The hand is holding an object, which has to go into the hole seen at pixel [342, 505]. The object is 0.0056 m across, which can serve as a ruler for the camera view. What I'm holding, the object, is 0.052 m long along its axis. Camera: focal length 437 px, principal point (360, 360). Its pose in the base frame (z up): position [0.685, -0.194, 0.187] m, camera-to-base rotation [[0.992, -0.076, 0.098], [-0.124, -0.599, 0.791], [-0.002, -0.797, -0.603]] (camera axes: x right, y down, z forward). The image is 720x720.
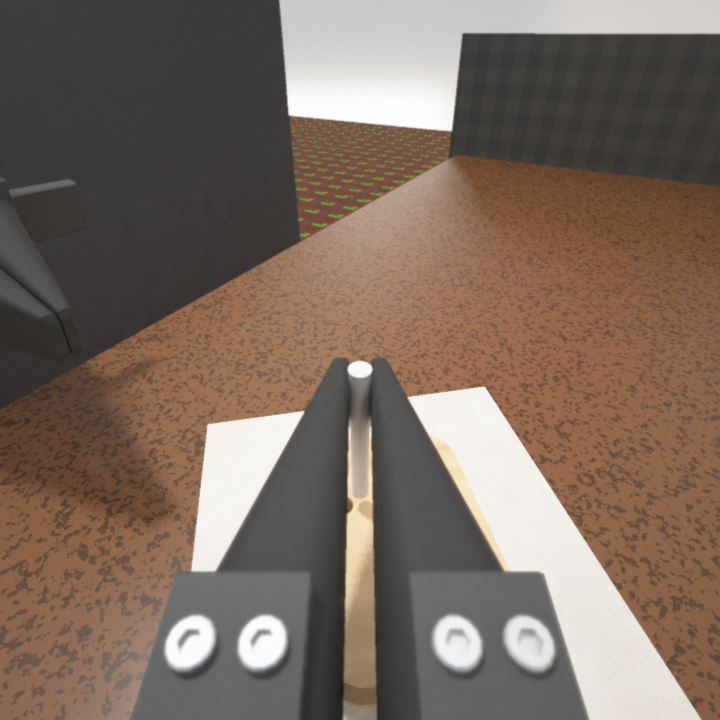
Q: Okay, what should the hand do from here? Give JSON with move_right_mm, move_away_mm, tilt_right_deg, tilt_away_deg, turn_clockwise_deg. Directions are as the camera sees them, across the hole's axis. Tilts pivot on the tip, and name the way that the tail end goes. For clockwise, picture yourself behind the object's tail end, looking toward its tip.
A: {"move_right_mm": -5.8, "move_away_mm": 0.2, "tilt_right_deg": 0, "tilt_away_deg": 4, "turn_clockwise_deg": 0}
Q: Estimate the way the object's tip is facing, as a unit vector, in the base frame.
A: [0.01, 0.06, -1.00]
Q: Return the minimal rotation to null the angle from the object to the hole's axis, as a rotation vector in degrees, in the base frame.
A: [-4, 0, 0]
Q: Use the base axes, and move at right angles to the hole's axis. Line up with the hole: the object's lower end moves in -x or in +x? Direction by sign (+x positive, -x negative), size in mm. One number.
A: -6
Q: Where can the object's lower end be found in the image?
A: (359, 491)
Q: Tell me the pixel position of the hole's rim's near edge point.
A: (342, 515)
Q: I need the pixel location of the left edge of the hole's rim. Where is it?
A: (331, 505)
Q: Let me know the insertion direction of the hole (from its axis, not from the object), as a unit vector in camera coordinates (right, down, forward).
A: [0.00, 0.80, 0.60]
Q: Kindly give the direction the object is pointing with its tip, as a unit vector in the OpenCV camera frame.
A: [0.00, 0.76, 0.65]
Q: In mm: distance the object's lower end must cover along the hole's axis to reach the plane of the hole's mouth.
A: 7 mm
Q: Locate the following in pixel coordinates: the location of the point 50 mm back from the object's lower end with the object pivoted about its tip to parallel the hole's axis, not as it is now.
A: (359, 367)
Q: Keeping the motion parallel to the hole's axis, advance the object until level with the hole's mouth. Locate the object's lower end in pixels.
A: (360, 505)
